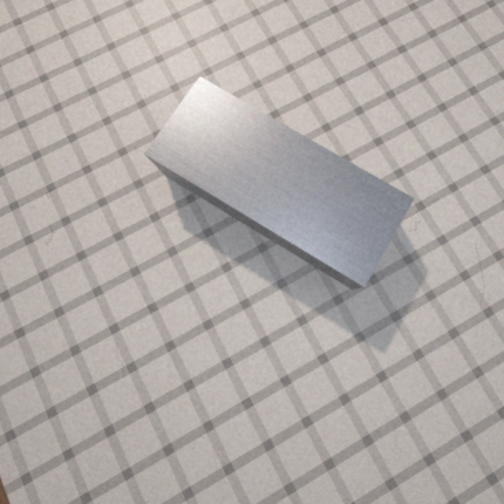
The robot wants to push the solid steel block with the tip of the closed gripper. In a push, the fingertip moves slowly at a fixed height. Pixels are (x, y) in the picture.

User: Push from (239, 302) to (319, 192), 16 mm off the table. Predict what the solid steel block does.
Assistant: It slides, and turns counterclockwise by about 30° (seen from above).
